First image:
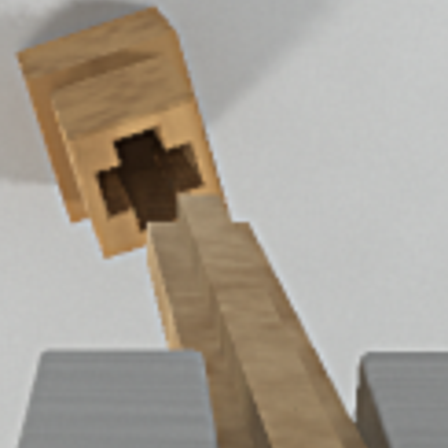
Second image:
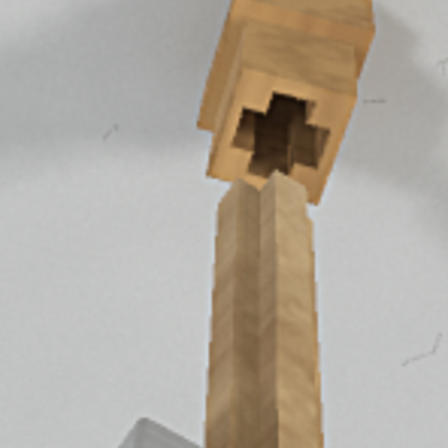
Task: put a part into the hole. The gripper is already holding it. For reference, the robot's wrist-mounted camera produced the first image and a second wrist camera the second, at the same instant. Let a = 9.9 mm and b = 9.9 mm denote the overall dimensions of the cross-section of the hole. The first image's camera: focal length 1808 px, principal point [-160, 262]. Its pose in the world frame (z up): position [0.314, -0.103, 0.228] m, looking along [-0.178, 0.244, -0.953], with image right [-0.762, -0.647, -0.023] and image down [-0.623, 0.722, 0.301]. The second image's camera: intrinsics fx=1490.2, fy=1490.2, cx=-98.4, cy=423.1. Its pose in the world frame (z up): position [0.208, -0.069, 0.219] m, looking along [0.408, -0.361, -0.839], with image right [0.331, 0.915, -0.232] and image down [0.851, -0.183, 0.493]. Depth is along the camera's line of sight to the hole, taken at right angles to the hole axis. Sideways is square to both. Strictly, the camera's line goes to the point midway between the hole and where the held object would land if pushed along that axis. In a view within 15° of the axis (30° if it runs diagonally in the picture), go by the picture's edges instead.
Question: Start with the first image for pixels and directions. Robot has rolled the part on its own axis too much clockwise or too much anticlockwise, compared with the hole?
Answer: clockwise

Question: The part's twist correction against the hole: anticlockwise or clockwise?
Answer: The twist correction is anticlockwise.

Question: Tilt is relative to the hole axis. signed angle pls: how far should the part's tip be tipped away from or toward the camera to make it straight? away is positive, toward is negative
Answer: -6°

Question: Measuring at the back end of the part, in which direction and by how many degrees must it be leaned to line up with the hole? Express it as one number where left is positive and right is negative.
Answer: -2°

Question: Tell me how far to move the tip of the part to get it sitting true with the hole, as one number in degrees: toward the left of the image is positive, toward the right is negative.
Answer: 2°
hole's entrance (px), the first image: [150, 179]
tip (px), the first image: [197, 241]
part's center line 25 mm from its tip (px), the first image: [225, 317]
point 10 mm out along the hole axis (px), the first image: [164, 207]
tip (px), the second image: [264, 210]
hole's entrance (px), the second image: [279, 138]
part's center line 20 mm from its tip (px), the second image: [264, 314]
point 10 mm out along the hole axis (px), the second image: [277, 170]
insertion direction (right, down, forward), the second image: [0.23, -0.49, 0.84]
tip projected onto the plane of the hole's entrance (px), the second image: [270, 136]
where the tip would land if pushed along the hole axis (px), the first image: [160, 176]
